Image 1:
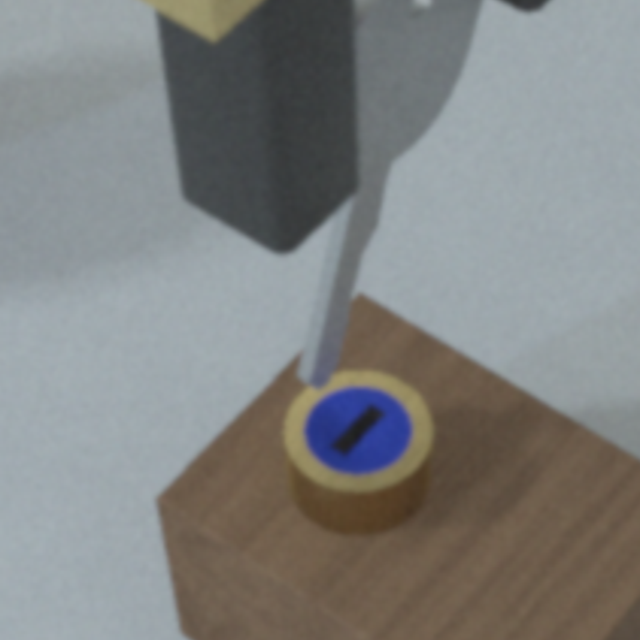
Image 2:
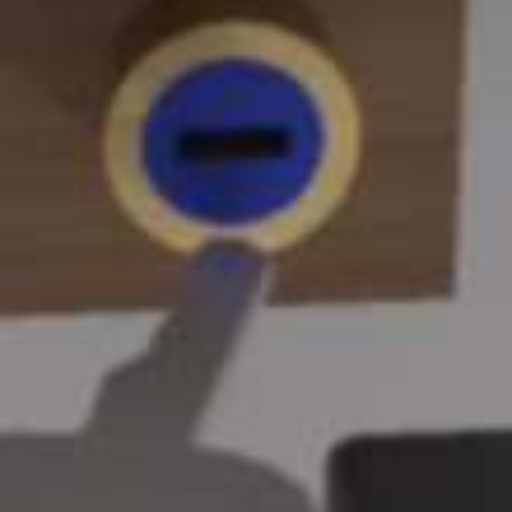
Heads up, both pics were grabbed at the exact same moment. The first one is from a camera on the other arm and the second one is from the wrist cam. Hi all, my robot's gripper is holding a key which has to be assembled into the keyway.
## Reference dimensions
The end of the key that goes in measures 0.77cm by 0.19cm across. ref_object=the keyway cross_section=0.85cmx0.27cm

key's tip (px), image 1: (318, 383)
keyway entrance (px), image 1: (358, 430)
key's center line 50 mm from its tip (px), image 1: (400, 39)
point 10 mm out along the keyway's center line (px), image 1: (356, 381)
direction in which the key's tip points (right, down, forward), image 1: [-0.16, 0.61, 0.78]
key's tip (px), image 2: (227, 248)
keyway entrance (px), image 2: (231, 143)
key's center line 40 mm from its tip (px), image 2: (100, 506)
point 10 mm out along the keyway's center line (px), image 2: (243, 200)
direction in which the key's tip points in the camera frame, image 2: [0.27, -0.41, 0.87]
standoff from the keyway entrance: 3.6 mm
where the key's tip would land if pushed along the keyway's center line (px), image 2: (224, 227)
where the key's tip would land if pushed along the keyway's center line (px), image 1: (318, 400)
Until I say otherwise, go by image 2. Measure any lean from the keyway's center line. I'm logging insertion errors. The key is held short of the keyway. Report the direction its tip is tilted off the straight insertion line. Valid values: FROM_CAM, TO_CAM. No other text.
FROM_CAM
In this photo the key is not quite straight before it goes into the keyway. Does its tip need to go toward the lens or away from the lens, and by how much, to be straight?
Toward the lens, 6°
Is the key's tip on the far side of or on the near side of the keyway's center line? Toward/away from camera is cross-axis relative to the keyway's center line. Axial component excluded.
far side
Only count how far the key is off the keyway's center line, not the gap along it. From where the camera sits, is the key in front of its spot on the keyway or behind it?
behind
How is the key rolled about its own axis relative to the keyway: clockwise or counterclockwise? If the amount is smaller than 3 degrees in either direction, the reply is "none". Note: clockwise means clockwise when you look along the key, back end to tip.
none
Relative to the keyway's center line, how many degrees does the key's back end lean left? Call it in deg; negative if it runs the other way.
15
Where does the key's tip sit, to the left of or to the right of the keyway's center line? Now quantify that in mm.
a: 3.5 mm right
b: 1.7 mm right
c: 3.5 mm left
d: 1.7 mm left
d
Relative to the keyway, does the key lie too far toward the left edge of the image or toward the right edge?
It lies too far toward the left edge.
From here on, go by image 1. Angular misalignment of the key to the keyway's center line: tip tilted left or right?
left
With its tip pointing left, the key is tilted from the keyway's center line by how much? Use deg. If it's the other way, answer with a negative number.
12
